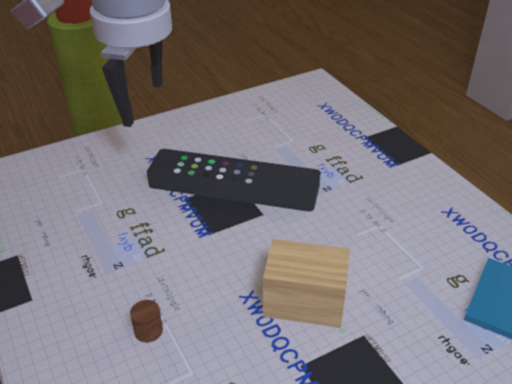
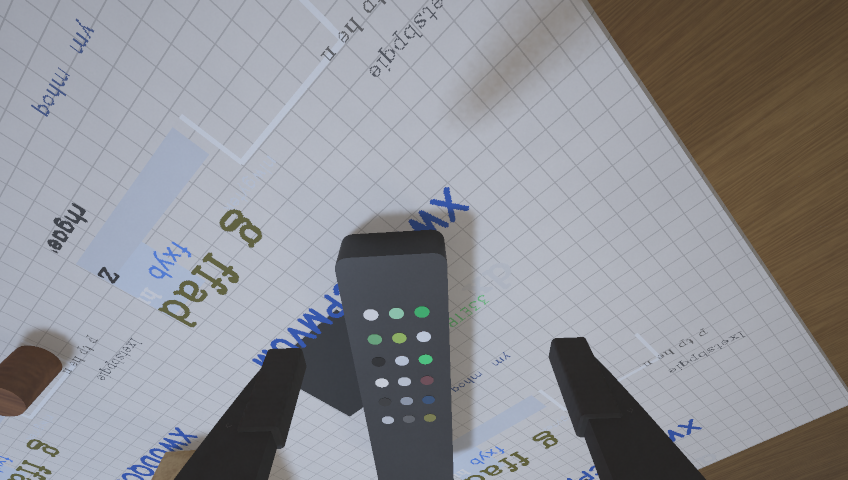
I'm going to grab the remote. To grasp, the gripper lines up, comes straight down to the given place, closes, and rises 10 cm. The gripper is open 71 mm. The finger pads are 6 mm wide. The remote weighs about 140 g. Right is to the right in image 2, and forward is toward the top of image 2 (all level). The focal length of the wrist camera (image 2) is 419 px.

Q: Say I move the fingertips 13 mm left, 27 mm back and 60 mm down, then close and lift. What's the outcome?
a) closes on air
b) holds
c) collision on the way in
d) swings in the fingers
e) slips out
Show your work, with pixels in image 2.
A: Open fingertips: (315, 297) and (474, 291)
Their height above the table: 23 mm
Way in: clear.
Between the pads: nothing. They close 3 mm short of it.
Answer: a

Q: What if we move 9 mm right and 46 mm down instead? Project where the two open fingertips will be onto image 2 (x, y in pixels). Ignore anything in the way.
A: (354, 264) and (539, 257)

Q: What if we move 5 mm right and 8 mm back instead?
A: (326, 376) and (562, 367)

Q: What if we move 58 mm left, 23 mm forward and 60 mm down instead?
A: (175, 197) and (362, 190)
